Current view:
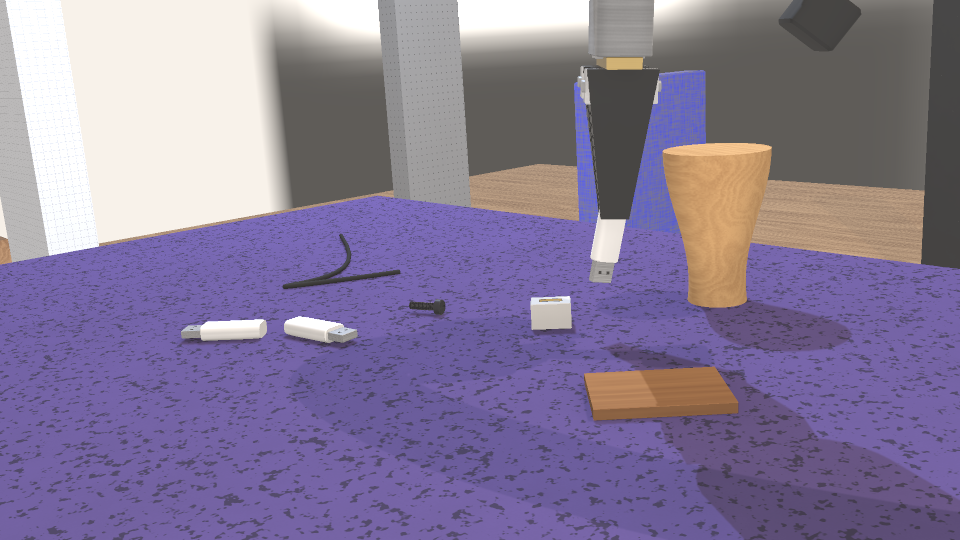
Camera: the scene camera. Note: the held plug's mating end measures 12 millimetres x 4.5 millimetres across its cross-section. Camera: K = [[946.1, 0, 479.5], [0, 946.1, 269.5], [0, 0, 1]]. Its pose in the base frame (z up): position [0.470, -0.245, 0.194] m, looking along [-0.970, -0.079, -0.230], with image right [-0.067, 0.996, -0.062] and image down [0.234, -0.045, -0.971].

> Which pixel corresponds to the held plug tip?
[599, 281]

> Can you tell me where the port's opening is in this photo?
[550, 300]

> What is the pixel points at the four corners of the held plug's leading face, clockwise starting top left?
[588, 280], [606, 281], [611, 283], [592, 282]

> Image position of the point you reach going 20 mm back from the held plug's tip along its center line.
[606, 246]

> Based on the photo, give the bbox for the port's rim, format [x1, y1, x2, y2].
[539, 298, 561, 301]

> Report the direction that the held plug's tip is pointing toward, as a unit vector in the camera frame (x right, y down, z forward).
[-0.16, 0.97, 0.20]

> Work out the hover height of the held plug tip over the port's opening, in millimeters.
14.9

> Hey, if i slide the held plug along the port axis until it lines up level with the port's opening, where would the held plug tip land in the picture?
[600, 307]

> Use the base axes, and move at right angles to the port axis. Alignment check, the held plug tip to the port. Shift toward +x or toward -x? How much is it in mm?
20.1 mm -x

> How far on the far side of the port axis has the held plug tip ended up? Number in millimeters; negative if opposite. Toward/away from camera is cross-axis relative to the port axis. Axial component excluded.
-19.6

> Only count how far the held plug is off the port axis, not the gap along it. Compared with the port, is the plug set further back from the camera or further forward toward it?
Further forward

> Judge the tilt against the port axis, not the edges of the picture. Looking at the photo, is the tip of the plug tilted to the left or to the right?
To the left.

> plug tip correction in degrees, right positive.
13

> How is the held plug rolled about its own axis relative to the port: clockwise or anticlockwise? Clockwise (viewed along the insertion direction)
anticlockwise

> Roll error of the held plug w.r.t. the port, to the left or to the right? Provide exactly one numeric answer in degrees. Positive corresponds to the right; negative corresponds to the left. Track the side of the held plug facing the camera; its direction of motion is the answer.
31

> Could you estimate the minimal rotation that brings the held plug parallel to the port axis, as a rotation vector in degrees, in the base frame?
[13, 3, 0]

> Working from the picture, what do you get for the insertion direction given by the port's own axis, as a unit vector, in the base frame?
[0.00, 0.00, -1.00]

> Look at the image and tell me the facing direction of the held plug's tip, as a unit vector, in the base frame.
[0.04, -0.22, -0.97]

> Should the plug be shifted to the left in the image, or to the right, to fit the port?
It should be shifted to the left.

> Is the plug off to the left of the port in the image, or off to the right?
It's off to the right.

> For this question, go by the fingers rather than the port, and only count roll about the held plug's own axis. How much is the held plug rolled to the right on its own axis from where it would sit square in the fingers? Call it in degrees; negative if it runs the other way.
30

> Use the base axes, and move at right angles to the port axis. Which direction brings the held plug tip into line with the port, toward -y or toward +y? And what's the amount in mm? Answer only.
27.5 mm -y
